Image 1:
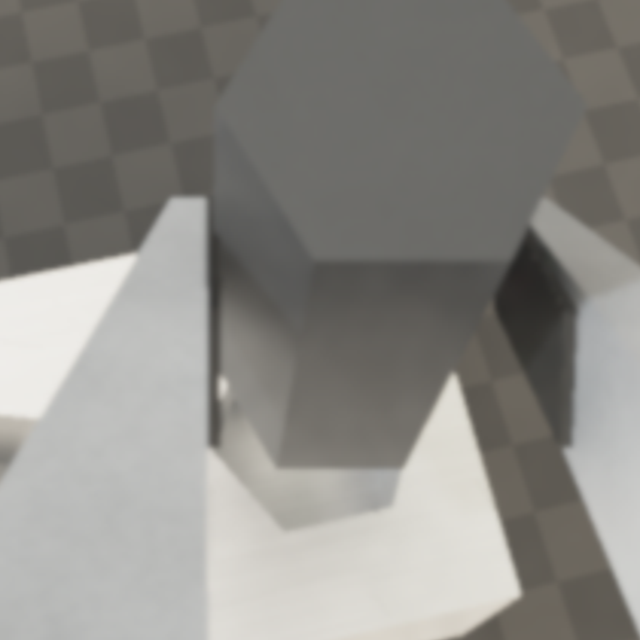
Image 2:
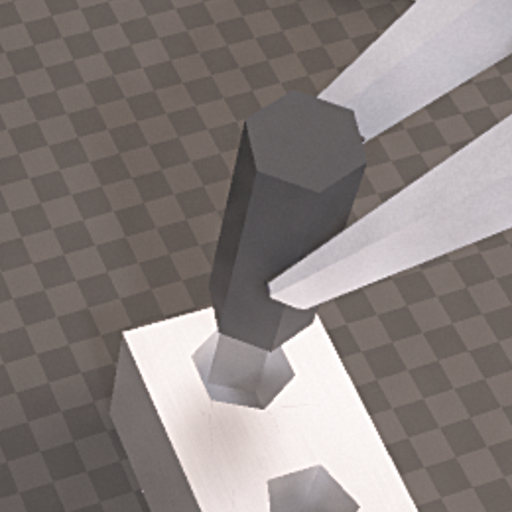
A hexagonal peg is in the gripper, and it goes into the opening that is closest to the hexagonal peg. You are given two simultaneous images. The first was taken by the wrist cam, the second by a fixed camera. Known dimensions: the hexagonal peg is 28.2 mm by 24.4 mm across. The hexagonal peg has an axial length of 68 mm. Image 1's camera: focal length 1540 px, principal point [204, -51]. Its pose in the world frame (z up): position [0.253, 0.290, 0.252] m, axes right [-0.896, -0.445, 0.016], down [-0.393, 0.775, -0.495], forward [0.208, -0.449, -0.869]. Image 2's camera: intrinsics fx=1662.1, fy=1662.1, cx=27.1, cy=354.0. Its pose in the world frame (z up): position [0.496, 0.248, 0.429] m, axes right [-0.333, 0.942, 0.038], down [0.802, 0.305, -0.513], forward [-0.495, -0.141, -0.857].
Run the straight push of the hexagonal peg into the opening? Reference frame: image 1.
No. Turn the hexagonal peg 12.4 degrees anticlockwise, as seen from its upper end. Then slide it straight in.
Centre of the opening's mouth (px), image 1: [314, 422]
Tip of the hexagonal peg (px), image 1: [335, 358]
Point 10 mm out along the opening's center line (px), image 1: [320, 403]
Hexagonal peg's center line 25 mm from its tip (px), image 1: [353, 288]
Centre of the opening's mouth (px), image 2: [243, 365]
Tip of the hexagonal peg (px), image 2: [260, 304]
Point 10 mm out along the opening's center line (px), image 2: [248, 346]
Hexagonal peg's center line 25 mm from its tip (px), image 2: [275, 250]
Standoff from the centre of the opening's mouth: 30.7 mm
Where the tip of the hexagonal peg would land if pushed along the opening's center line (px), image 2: [242, 365]
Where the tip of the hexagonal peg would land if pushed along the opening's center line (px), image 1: [314, 420]
